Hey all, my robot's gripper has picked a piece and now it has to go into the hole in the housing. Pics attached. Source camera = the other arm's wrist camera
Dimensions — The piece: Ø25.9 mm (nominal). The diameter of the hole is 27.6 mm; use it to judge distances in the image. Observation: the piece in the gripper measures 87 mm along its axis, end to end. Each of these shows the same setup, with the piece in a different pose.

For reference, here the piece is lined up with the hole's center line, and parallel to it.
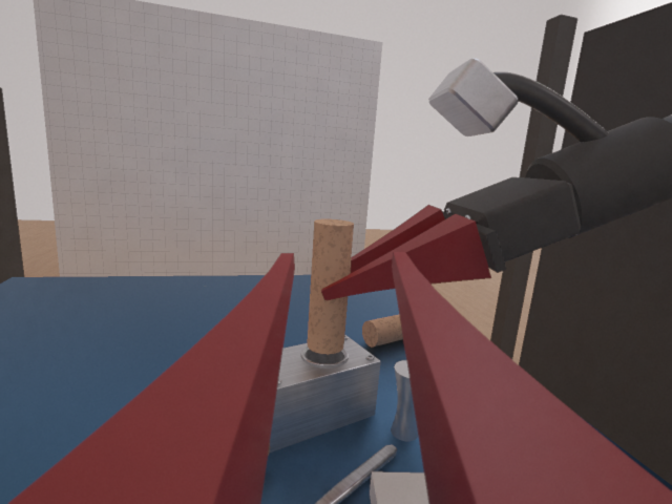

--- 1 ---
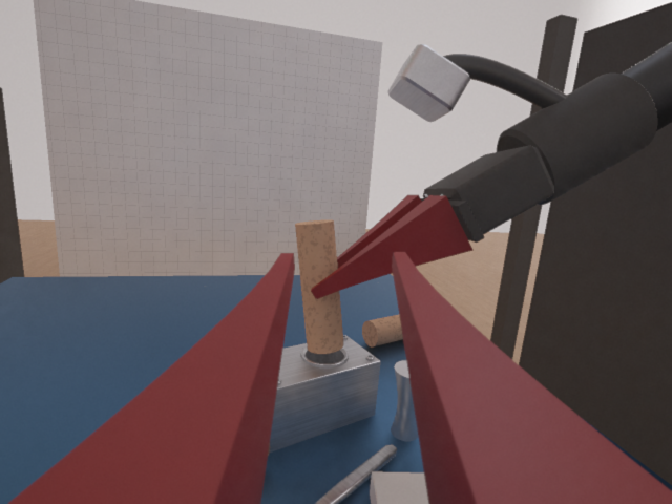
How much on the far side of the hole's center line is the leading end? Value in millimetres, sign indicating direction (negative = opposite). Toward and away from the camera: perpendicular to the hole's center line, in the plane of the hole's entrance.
0.0
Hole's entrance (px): [325, 352]

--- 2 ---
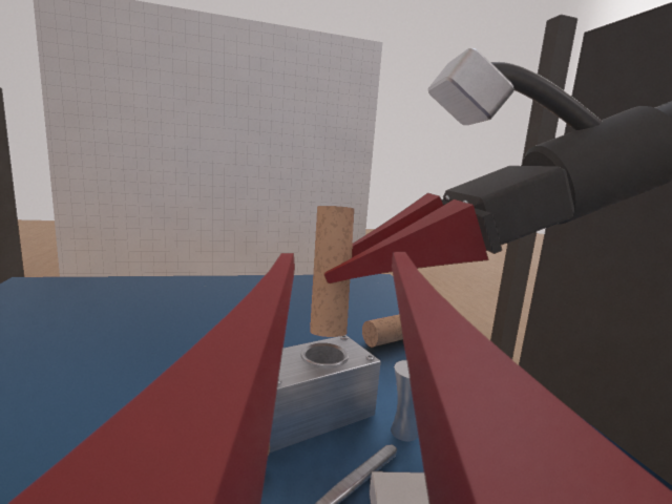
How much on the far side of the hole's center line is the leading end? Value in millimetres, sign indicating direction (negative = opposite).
1.8
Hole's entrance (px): [325, 352]

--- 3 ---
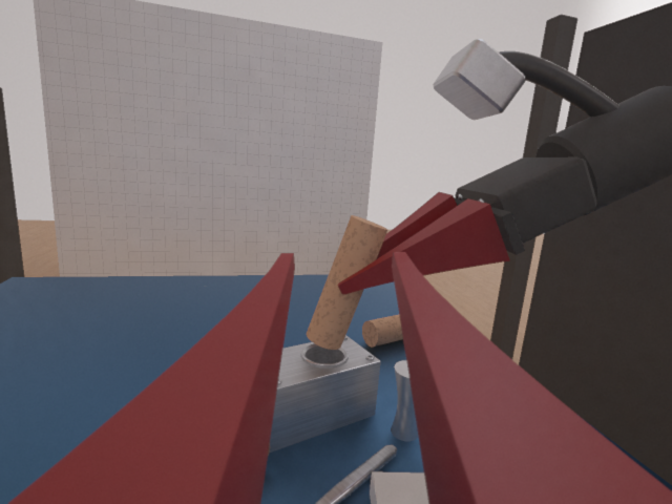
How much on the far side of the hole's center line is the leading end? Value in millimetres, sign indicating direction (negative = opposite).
-1.4
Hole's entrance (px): [325, 352]

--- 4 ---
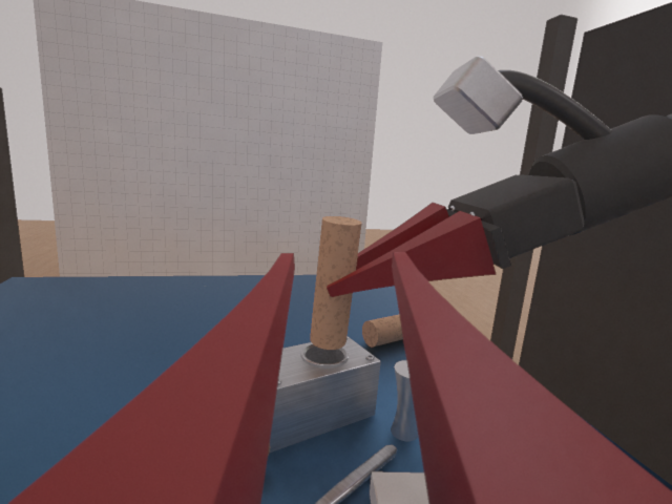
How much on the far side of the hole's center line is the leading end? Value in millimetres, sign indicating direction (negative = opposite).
4.5
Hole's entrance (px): [325, 352]

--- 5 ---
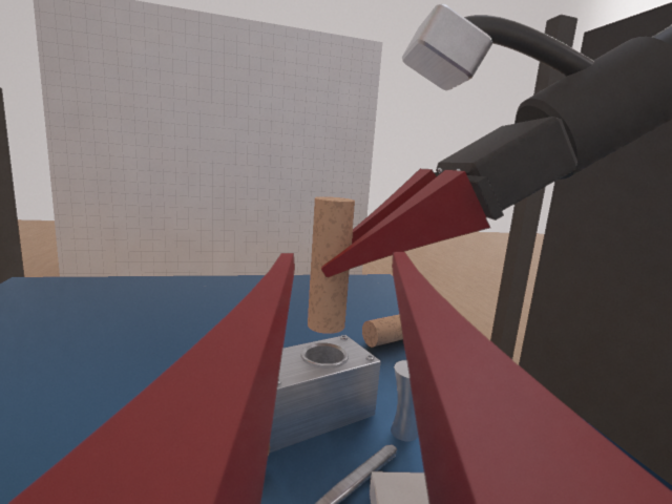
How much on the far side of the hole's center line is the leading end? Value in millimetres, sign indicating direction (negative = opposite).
-0.1
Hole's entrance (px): [325, 352]

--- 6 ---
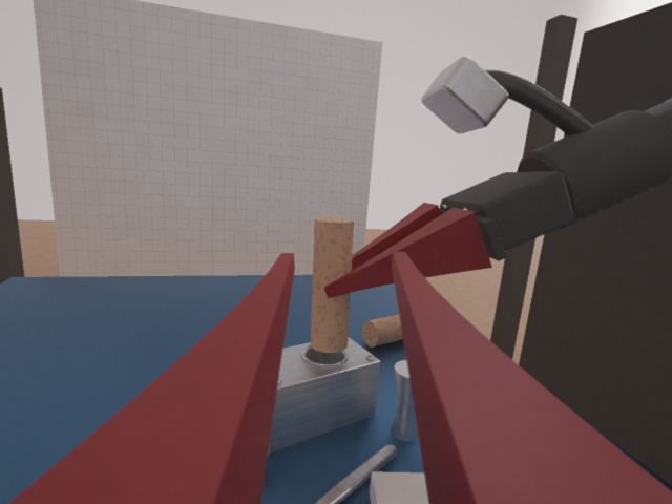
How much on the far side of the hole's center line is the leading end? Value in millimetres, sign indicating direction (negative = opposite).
-1.0
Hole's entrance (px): [325, 352]
